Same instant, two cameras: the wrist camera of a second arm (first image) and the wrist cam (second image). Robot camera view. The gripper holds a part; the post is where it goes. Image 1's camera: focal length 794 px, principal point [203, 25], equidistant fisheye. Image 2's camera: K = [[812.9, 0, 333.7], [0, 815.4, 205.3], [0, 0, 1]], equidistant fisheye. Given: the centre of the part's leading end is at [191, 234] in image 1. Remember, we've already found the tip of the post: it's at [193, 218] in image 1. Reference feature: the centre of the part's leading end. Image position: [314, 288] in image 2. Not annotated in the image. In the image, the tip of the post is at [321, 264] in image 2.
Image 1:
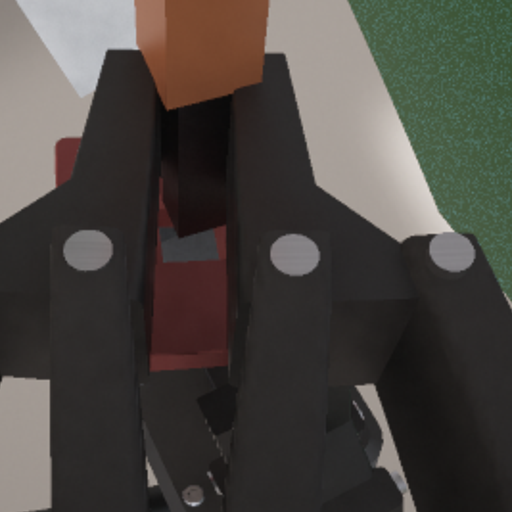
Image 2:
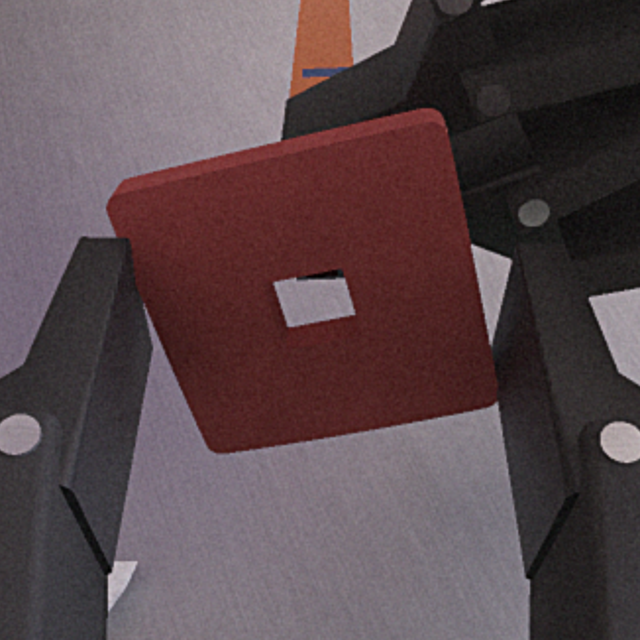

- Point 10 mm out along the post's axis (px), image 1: [193, 254]
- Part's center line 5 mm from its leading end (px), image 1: [187, 251]
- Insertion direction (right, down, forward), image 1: [0.02, -0.75, -0.66]
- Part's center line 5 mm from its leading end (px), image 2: [312, 309]
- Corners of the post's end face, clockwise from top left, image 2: [304, 251], [336, 250], [338, 276], [306, 277]
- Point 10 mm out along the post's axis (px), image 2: [320, 312]
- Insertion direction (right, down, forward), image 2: [0.00, -0.52, 0.85]
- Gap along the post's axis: 5.3 mm
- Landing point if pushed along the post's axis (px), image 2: [315, 264]
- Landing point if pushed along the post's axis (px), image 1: [191, 214]
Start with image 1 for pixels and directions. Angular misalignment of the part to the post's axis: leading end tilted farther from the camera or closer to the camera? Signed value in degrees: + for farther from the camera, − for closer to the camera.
1
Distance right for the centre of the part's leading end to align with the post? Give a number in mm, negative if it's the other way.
0.3
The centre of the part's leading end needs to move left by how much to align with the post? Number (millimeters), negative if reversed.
-0.3
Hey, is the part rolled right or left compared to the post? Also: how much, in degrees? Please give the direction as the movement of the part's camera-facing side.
12° left
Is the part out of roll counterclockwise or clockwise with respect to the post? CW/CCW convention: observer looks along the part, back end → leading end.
Counterclockwise
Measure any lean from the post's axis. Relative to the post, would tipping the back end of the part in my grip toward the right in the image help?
Yes
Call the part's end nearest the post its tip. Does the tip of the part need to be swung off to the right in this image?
No.
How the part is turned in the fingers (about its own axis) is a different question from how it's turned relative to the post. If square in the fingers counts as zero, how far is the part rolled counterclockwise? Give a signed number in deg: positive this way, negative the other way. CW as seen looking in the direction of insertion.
15
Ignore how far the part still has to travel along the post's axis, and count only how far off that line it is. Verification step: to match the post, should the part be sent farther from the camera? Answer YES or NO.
NO
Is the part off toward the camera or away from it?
away
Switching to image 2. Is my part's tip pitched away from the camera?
Yes.
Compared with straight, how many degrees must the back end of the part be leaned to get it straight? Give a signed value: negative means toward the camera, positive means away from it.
+6°
